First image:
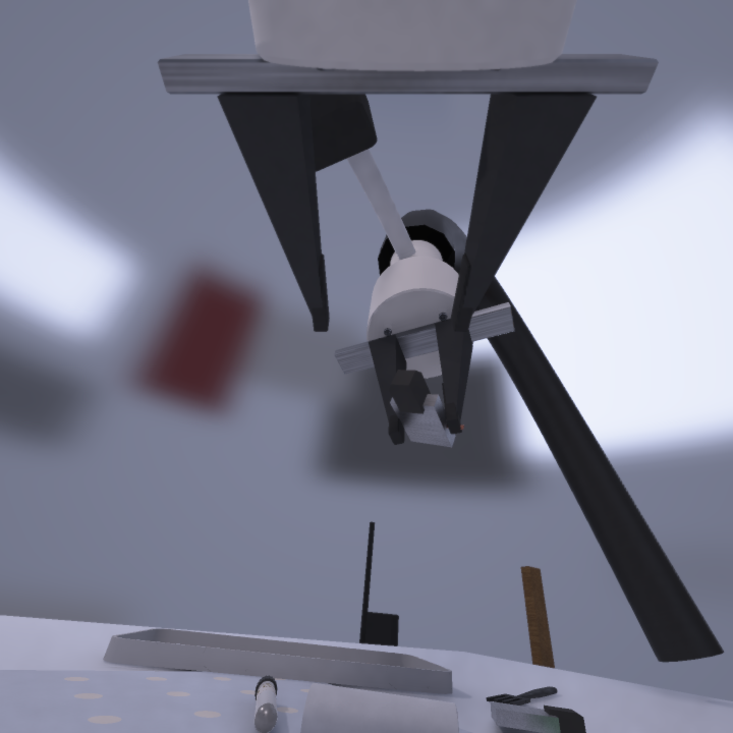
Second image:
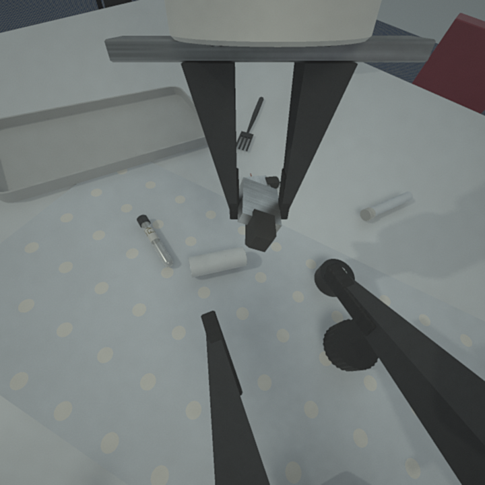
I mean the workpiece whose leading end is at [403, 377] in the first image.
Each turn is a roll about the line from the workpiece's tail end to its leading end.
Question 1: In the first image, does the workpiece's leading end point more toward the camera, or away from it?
toward
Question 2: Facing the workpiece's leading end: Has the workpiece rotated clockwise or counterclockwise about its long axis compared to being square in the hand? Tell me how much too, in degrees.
clockwise, 22°
